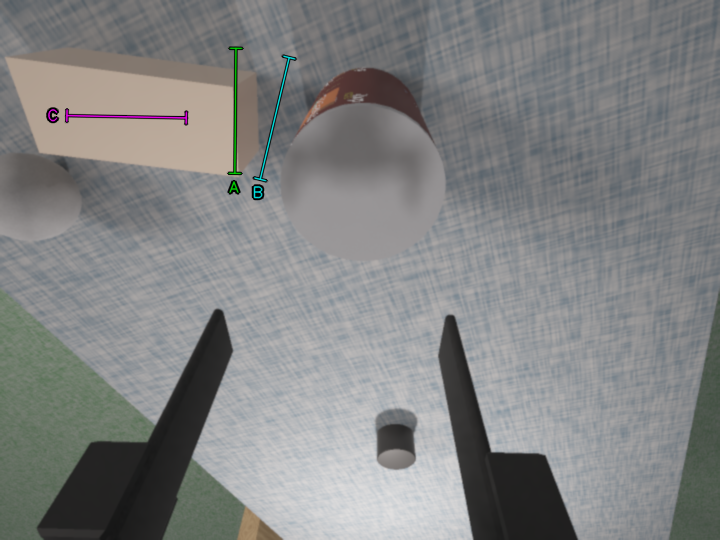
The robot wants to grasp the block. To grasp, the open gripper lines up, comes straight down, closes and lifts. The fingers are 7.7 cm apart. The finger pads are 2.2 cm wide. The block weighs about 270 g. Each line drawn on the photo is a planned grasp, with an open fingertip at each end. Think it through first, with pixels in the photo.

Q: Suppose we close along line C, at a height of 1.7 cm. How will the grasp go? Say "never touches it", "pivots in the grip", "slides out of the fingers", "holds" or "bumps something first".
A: Open fingertips: (66, 115) and (186, 117)
Way in: a finger hits the block at (170, 150).
Answer: bumps something first
